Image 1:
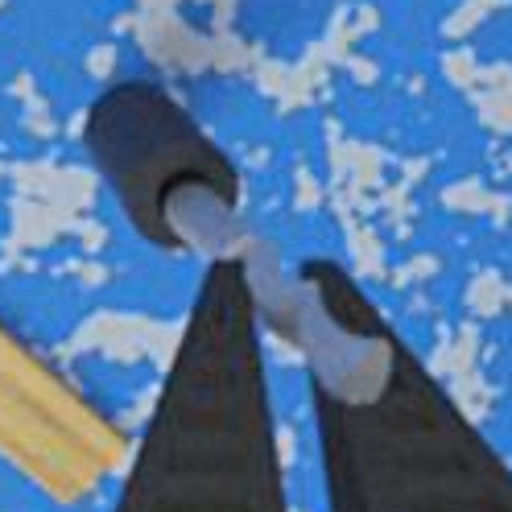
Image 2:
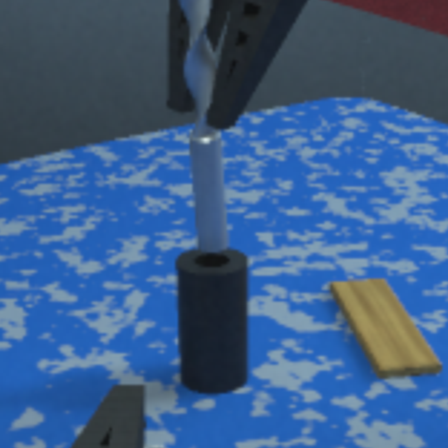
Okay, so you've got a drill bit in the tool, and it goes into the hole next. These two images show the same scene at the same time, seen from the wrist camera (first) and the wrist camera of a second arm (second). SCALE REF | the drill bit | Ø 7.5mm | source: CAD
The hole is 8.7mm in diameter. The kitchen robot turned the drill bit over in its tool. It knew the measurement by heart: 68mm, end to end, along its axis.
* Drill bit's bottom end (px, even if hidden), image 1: (189, 206)
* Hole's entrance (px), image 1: (184, 195)
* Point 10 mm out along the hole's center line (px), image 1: (203, 220)
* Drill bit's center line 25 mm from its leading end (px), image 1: (238, 253)
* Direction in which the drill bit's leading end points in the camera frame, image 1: [-0.22, -0.24, 0.95]
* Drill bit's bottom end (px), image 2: (213, 247)
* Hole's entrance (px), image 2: (211, 260)
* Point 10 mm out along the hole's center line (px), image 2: (211, 221)
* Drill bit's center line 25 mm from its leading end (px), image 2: (206, 154)
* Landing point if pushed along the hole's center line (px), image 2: (213, 259)
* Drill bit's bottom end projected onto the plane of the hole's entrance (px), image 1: (183, 199)
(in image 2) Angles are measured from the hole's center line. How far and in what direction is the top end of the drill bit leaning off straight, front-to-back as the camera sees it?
7° toward the camera
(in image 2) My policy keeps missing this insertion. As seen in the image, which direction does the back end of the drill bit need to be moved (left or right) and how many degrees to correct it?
Right, 3 degrees
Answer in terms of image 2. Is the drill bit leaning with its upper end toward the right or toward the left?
Its upper end is leaning toward the left.
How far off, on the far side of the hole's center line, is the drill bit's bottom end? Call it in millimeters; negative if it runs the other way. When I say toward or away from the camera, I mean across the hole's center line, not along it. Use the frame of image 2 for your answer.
0
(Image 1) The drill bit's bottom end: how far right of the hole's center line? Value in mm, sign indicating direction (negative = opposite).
0
